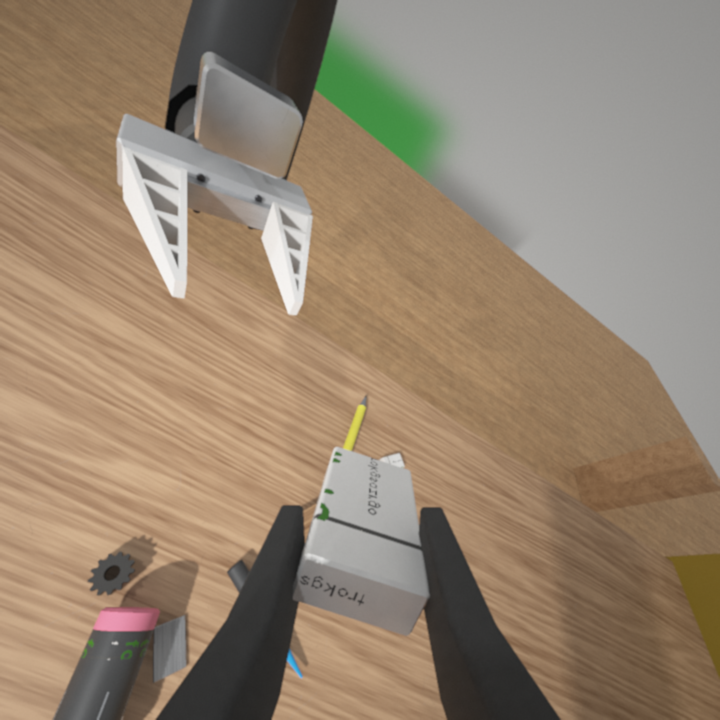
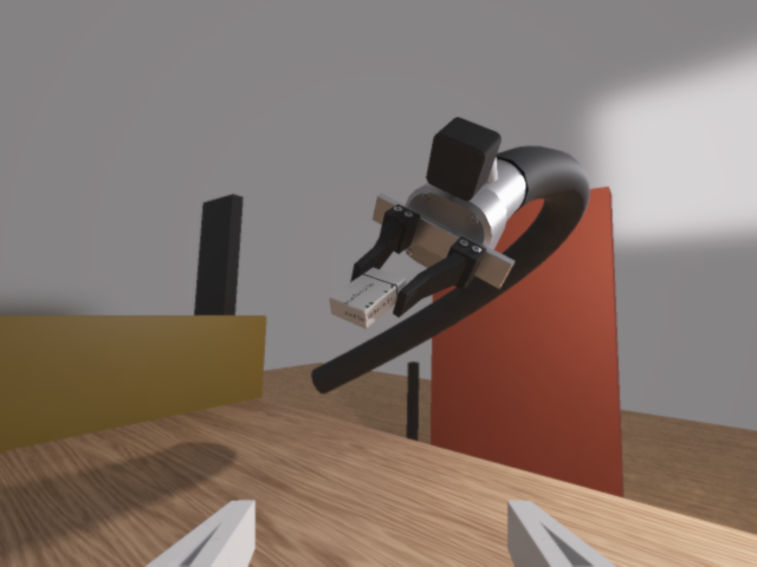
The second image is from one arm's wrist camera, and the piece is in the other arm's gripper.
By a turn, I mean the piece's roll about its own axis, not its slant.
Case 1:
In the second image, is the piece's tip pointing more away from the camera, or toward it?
Toward

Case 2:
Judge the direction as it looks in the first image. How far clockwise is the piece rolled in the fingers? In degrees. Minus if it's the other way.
18

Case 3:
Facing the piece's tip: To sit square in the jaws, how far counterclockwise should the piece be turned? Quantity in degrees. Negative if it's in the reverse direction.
-18
